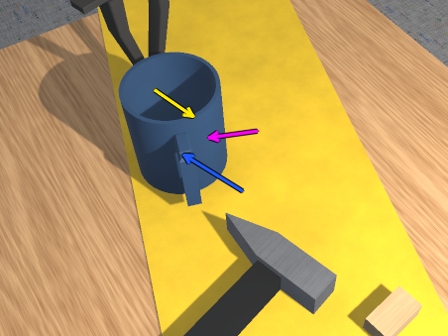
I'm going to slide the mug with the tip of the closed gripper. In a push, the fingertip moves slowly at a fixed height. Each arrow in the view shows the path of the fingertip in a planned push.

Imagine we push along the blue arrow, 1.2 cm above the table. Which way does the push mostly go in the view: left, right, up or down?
left

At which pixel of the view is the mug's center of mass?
(179, 135)

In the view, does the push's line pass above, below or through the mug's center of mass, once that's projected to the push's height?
Through it

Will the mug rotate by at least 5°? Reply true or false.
false
